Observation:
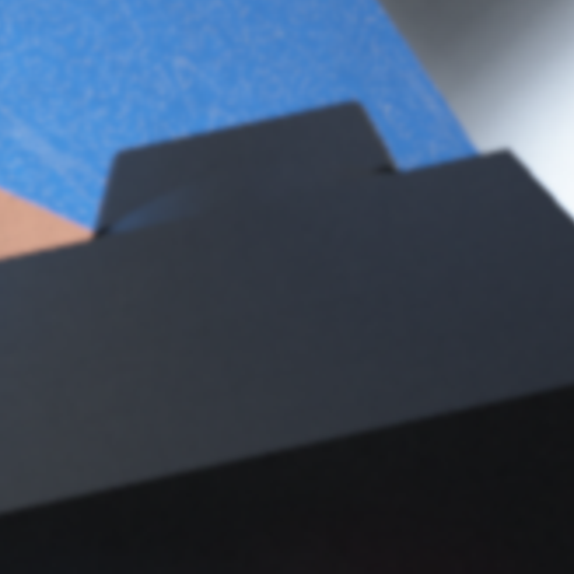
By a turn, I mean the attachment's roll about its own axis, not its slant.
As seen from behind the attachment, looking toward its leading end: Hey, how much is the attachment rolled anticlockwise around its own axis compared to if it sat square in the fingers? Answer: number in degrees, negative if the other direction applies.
11
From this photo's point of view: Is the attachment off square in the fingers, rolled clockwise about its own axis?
no
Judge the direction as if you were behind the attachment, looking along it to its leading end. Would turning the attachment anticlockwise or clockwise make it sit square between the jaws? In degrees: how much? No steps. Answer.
clockwise, 11 deg
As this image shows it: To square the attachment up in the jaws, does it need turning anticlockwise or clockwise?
clockwise
